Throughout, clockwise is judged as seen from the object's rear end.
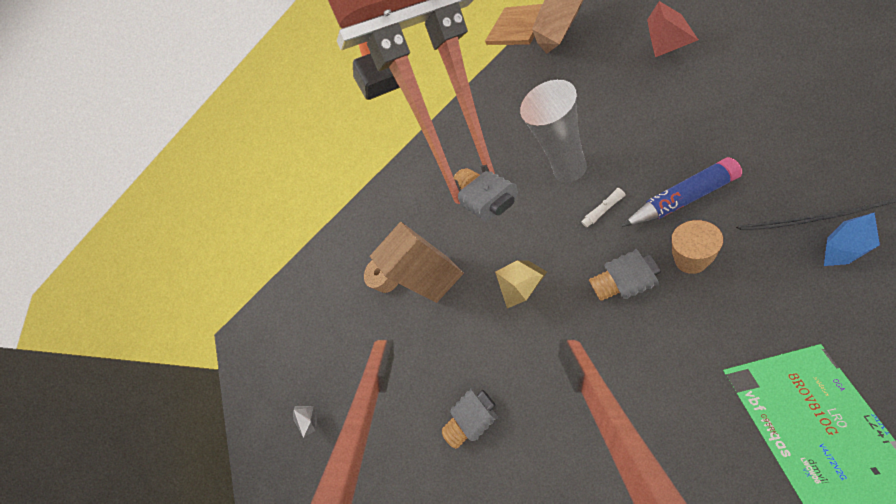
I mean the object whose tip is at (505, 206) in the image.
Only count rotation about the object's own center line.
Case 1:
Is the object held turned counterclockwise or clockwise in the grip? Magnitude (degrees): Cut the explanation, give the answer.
10.5 deg clockwise
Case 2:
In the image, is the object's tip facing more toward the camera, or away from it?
toward
